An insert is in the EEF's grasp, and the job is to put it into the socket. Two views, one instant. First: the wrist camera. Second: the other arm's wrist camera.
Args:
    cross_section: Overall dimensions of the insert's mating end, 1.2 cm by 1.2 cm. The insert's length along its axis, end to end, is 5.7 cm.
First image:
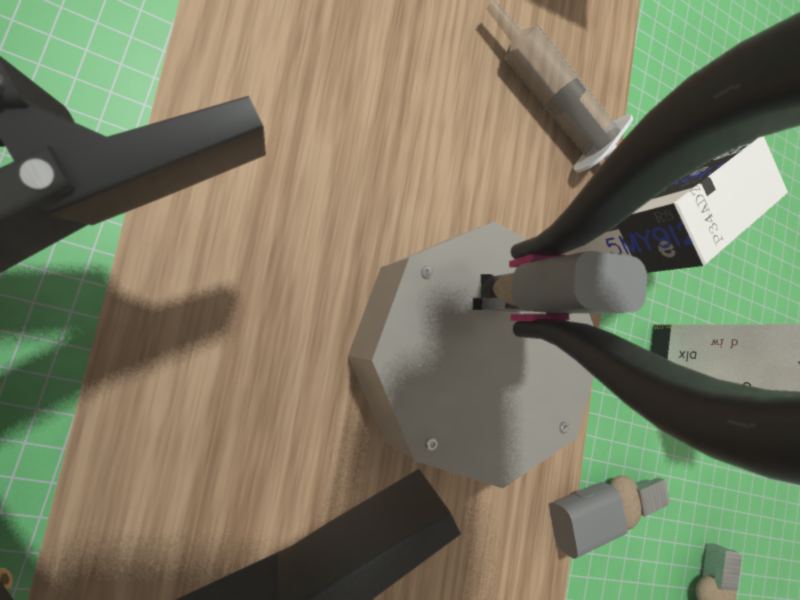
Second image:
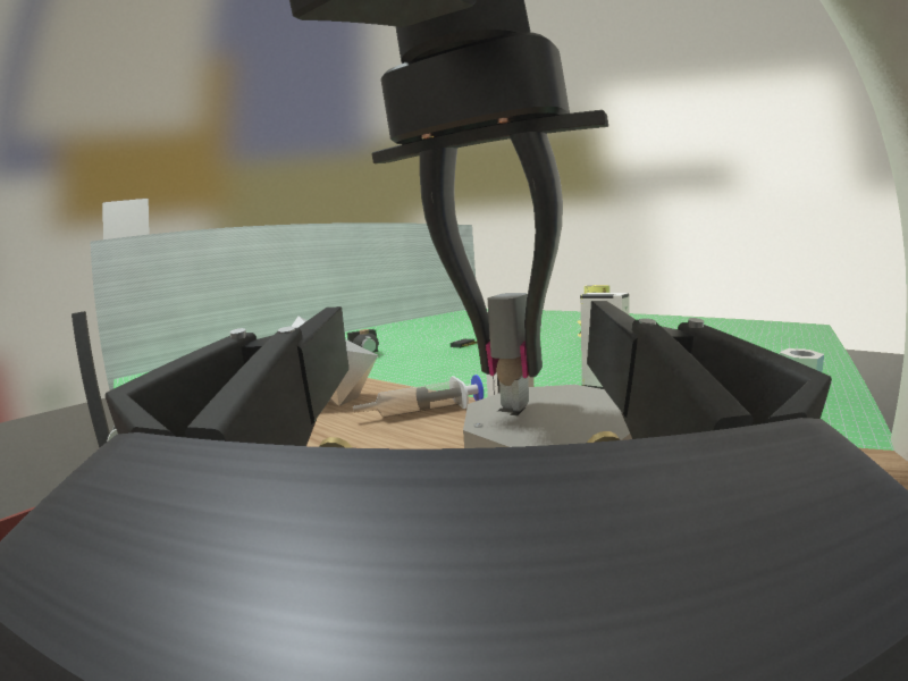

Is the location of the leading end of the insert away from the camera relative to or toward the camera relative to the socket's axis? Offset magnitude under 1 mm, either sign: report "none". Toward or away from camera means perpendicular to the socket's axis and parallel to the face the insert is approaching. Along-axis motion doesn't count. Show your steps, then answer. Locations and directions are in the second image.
The second image: tip at (513, 407), socket at (510, 410)
The first image: tip at (495, 293), socket at (487, 291)
Let g be the gap along the axis, d the offset away from the second image's camera, and s the offset to the right in the second image
s ≈ 1.7 mm
In the second image it looks 1.2 mm out along the axis: 0.94 g + 0.34 d = 1.2
In the first image it looks 2.5 mm out along the axis: 0.53 g + 0.82 d + 0.22 s = 2.5
Solving: g = 0.4 mm, d = 2.3 mm
Answer: Away

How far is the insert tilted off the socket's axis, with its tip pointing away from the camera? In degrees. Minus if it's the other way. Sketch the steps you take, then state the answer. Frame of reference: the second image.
If it were straight, the insert would be seen about 71° from end-on
It's seen about 68° from end-on
Its back end leans 71 - 68 = 3° toward the camera, so its tip points away from the camera
Answer: 3

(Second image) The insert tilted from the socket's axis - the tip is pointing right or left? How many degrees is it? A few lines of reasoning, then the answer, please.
Tip at (513, 407)
50 mm back along its center line: (508, 310)
If it were straight, that would be at (509, 309)
The difference has a component of 0.7 px left
At about 2.08 px/mm, that's 0.7 / 2.08 = 0.3 mm
Its back end leans asin(0.3 / 50) = 0° that way
Answer: 0°

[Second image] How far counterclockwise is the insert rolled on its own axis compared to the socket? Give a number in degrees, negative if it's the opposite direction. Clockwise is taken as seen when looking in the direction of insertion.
-5
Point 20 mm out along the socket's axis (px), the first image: (521, 287)
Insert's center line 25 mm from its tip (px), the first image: (536, 289)
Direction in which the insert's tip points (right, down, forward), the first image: [-0.32, 0.04, 0.95]
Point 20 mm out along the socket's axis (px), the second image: (508, 372)
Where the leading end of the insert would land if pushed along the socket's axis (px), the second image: (513, 408)
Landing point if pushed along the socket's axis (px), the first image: (494, 293)

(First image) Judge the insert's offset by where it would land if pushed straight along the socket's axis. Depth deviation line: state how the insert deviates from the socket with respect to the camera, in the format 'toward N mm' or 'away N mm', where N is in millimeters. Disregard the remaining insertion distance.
away 2.7 mm
